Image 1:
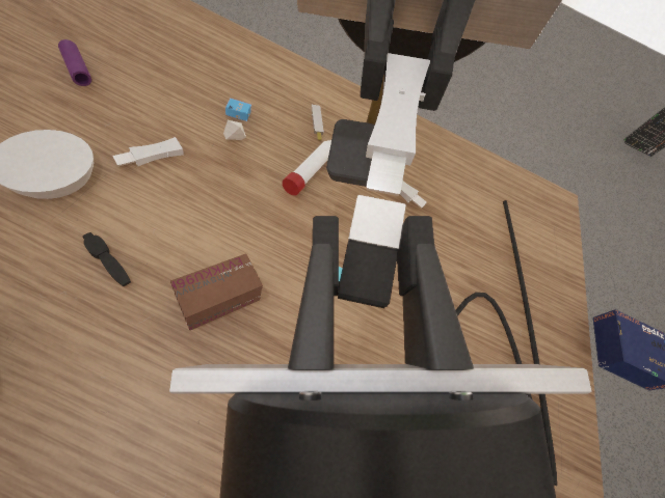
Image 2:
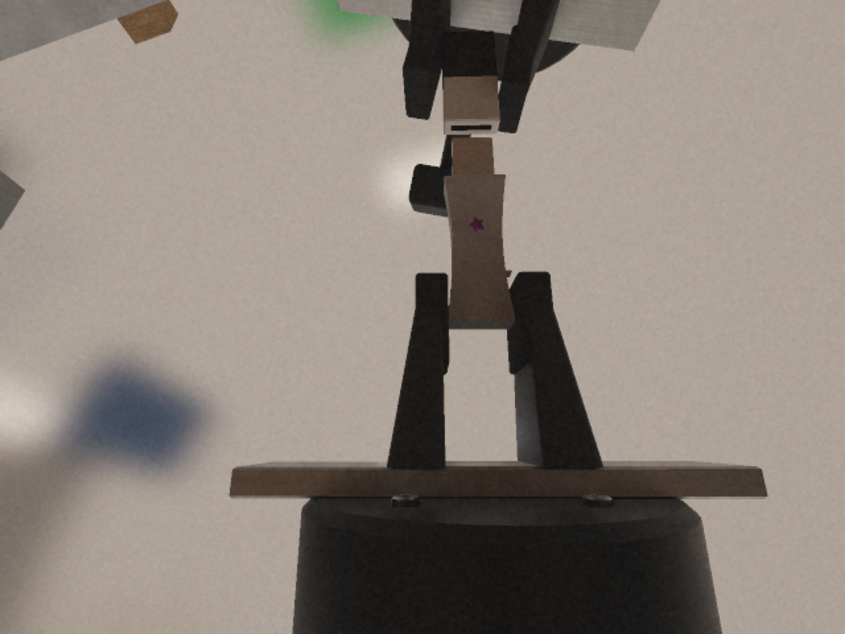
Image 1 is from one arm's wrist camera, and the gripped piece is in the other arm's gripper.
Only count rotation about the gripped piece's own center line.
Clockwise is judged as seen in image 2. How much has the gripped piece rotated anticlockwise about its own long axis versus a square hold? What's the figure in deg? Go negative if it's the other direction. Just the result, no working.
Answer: 0
